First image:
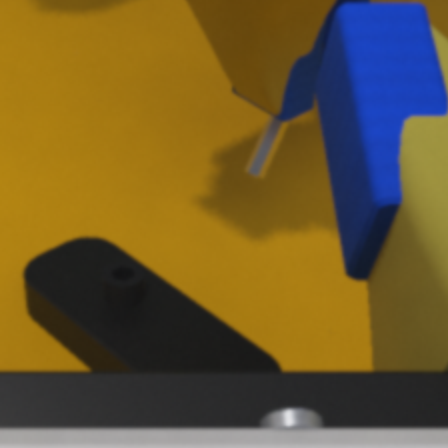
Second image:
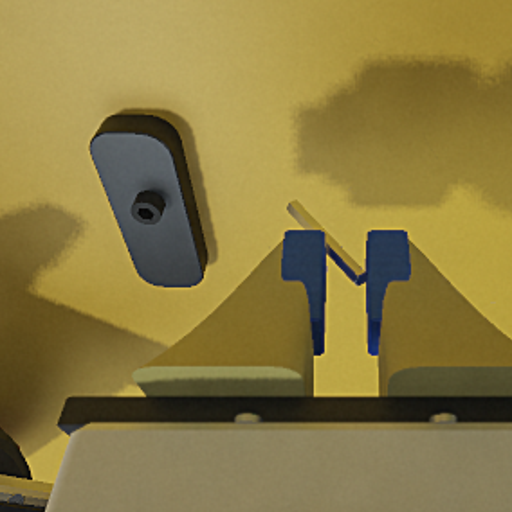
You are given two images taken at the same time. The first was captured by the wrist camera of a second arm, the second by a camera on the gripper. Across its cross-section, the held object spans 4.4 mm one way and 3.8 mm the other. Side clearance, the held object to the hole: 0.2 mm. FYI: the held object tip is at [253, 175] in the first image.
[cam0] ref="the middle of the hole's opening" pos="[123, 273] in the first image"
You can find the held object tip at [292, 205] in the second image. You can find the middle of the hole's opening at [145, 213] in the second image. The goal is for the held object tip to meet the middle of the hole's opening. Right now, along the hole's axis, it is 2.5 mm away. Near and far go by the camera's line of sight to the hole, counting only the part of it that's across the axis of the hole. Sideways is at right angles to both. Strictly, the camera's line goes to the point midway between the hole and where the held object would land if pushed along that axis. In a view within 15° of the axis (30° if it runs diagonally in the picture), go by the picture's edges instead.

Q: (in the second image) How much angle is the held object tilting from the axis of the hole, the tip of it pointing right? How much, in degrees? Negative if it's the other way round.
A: -32
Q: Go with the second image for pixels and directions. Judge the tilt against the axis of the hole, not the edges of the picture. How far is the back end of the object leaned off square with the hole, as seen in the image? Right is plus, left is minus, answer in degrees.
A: 32°
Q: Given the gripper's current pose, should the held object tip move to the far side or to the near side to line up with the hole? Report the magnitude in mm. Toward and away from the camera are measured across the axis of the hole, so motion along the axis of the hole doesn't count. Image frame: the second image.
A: far side, 20 mm
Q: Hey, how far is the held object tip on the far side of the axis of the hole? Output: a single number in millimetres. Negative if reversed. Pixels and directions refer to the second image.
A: -20
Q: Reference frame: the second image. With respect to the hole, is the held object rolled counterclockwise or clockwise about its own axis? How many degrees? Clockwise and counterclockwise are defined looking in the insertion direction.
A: Can't tell exactly from this view: probably between 26° clockwise and 6° counterclockwise. A closer look or another angle would help.
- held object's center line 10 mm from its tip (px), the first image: [272, 133]
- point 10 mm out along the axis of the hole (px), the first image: [121, 231]
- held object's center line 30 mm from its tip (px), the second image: [355, 273]
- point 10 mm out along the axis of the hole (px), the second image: [135, 237]
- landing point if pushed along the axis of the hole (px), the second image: [293, 200]
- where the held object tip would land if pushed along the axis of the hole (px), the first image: [253, 184]
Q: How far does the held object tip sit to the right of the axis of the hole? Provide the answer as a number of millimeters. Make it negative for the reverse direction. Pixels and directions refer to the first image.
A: 27
